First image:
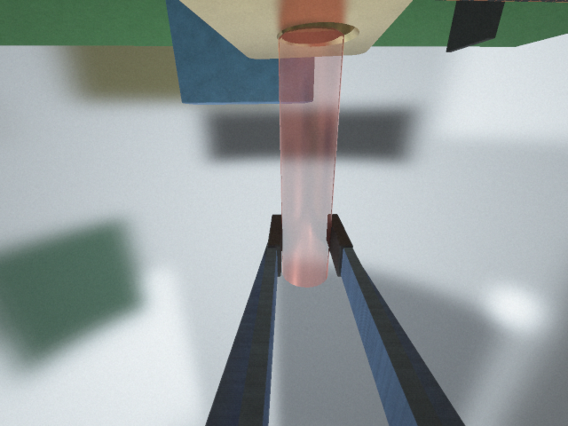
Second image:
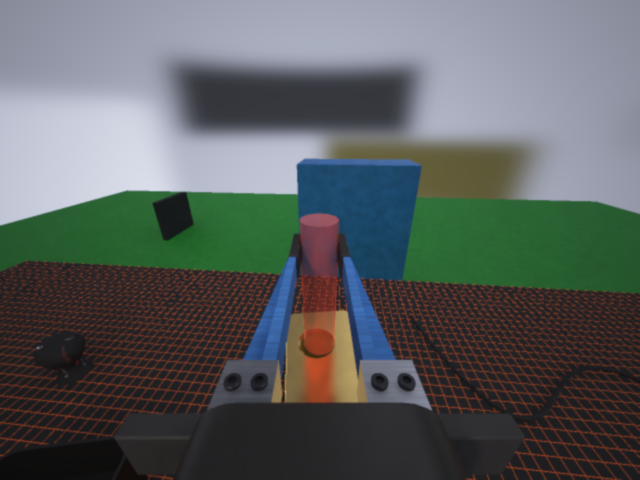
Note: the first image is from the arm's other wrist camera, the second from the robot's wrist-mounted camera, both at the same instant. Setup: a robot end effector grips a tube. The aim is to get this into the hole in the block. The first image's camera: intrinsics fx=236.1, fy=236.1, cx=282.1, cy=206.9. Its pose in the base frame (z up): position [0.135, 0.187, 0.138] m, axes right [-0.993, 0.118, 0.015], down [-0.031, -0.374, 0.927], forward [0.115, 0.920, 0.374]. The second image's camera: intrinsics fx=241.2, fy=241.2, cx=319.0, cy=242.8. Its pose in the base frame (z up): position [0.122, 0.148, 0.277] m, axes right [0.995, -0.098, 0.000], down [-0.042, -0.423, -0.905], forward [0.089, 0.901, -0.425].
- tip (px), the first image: (310, 36)
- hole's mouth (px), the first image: (317, 36)
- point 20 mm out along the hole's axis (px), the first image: (315, 92)
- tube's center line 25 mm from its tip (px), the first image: (309, 105)
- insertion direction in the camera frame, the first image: [-0.01, -0.93, -0.37]
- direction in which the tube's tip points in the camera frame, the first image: [-0.01, -0.93, -0.37]
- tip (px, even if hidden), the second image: (319, 343)
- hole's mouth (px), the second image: (316, 342)
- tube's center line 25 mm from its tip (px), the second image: (319, 321)
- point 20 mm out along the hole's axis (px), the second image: (316, 324)
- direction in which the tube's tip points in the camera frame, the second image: [0.00, 0.91, 0.43]
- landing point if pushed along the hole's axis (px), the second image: (319, 343)
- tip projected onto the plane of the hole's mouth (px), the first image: (310, 35)
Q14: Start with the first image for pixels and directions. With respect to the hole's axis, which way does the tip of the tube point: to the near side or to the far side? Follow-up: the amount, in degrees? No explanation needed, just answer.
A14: 0°
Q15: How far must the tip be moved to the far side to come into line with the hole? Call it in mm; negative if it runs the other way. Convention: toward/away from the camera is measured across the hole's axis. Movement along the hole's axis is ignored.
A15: 1
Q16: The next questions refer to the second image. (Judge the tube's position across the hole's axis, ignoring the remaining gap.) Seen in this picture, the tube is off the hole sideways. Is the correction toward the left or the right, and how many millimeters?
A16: Toward the left, 3 mm
